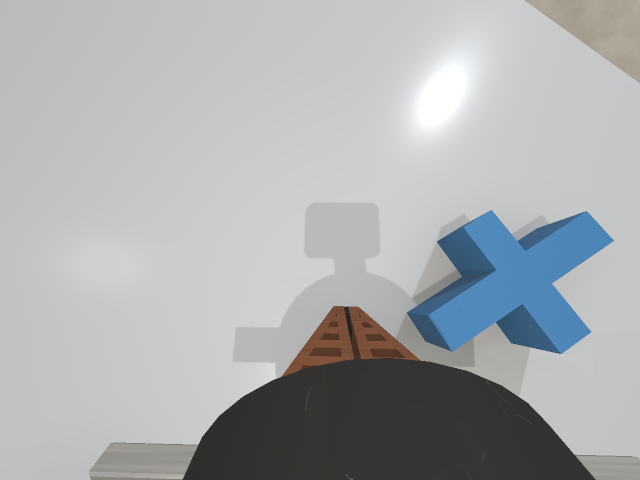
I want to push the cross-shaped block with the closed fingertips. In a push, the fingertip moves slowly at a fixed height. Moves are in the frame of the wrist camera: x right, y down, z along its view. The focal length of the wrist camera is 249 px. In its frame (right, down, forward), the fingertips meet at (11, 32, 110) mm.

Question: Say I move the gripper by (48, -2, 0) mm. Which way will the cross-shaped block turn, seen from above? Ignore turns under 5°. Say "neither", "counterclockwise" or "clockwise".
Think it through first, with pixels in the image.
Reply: The push goes from (345, 312) to (453, 307).
In the image, it goes mostly right.
The center of mass is at (501, 279).
The push's line passes below the center of mass.
Pushing right, below the center of mass, turns it counterclockwise.
Answer: counterclockwise
